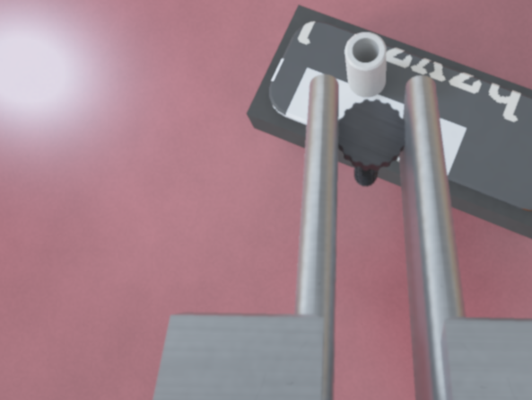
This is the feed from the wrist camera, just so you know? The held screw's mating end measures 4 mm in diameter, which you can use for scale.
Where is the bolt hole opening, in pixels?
[365, 50]
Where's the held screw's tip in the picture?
[365, 175]
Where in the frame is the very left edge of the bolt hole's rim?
[351, 51]
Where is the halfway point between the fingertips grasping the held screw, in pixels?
[370, 123]
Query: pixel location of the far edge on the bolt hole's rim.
[365, 37]
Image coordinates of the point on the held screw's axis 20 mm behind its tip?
[370, 140]
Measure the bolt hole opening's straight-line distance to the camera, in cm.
14.7 cm
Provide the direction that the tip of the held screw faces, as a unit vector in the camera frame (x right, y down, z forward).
[0.01, 0.29, 0.96]
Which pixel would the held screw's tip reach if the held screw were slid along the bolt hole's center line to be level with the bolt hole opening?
[366, 194]
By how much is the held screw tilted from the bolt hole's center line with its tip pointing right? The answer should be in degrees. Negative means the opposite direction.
-3.0
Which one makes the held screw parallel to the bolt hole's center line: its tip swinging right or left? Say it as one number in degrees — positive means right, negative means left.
3.0
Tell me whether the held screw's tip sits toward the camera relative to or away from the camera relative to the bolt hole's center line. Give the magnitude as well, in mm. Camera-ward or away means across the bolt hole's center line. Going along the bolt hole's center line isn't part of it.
toward, 28.9 mm
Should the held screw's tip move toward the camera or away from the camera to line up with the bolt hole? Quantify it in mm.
away, 28.9 mm
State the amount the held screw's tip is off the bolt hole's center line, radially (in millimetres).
28.9 mm
